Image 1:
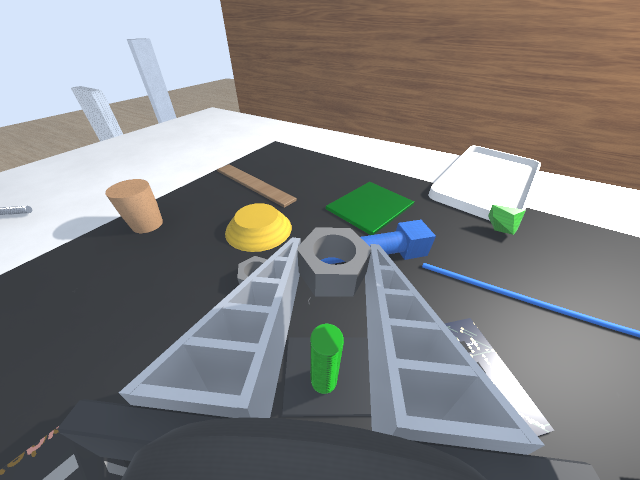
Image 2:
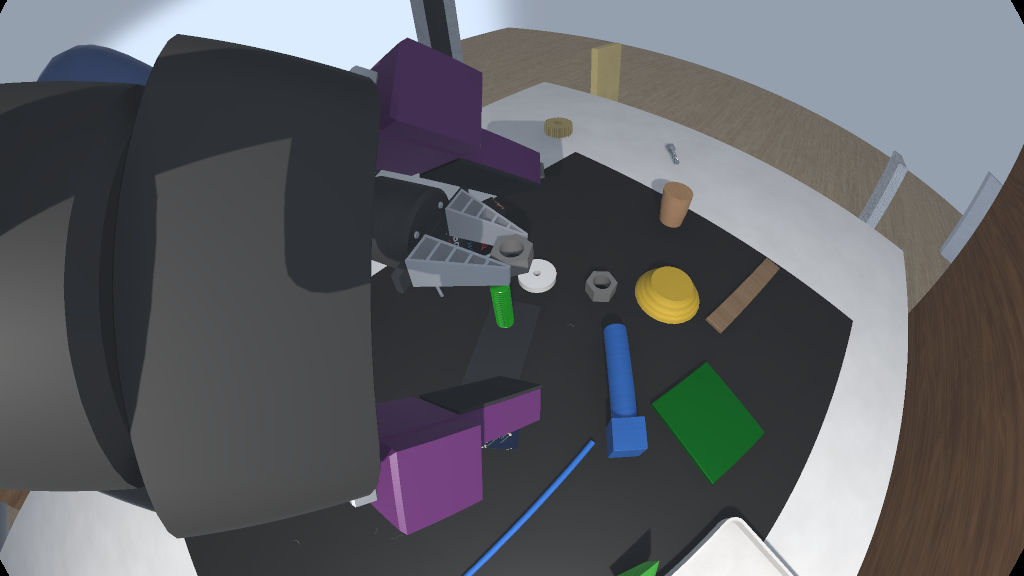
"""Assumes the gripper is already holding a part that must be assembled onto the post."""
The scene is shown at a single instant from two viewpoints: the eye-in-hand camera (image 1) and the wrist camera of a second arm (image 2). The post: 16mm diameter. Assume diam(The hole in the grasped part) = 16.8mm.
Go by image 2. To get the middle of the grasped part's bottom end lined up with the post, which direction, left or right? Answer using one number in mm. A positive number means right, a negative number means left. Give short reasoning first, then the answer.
Lower end at (513, 262), post at (499, 284)
Gap along the axis ≈ 30.6 mm
Pushed straight on, it lands at (516, 289)
Its miss has a component of 15.9 px right
Scale that way ≈ 1.3 px/mm
Offset = 15.9 / 1.3 = 12.2 mm
So: -12.2
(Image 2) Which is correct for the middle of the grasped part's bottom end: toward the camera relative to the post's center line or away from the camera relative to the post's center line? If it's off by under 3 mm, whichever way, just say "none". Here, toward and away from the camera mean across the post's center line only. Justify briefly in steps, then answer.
Image 2: lower end at (513, 262), post at (499, 284)
Image 1: lower end at (332, 271), post at (327, 338)
Let g be the gap along the axis, d the offset away from image 2's camera, and s the offset to the right in image 2
s ≈ 12.2 mm
In image 2 it looks 14.1 mm out along the axis: 0.64 g + 0.77 d - 0.03 s = 14.1
In image 1 it looks 26.4 mm out along the axis: 0.46 g - 0.42 d + 0.78 s = 26.4
Solving: g = 30.6 mm, d = -6.7 mm
So: toward
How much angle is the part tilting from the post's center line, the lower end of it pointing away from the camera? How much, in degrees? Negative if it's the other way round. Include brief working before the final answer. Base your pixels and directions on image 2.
If it were straight, the part would be seen about 43° from end-on
It's seen about 43° from end-on
Its top leans 43 - 43 = 0°
So: 0
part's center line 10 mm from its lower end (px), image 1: (334, 255)
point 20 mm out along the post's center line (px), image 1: (328, 314)
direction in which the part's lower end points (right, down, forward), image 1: [-0.02, 0.74, 0.67]
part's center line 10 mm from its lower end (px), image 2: (512, 252)
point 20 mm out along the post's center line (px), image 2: (496, 267)
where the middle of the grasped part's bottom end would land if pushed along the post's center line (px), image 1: (329, 311)
